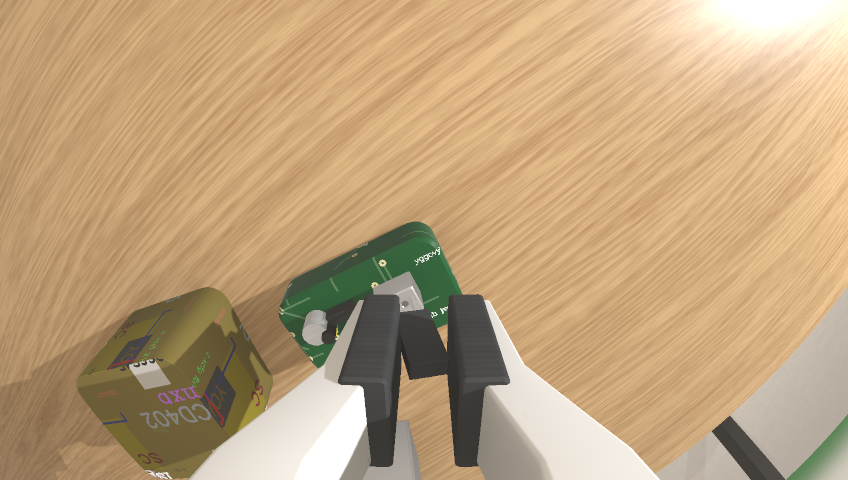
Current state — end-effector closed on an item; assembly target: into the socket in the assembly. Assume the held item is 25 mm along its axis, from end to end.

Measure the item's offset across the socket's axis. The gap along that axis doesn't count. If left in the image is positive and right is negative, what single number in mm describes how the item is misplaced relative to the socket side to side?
-1.6 mm
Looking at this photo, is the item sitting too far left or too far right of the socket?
It's sitting too far right.
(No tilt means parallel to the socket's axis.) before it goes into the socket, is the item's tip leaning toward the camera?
yes
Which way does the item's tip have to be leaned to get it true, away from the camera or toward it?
Away
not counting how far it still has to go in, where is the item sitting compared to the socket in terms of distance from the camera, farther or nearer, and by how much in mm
nearer, 2.5 mm
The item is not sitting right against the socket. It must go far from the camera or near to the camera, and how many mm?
Far from the camera, by 2.5 mm.
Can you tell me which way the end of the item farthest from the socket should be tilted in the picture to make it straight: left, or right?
Left
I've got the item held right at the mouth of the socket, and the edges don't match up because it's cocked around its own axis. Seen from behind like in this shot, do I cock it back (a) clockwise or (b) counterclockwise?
b
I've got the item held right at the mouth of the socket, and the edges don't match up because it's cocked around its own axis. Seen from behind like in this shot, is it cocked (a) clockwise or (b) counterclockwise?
a
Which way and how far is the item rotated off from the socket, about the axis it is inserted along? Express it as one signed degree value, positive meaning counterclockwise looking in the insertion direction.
-25.2°
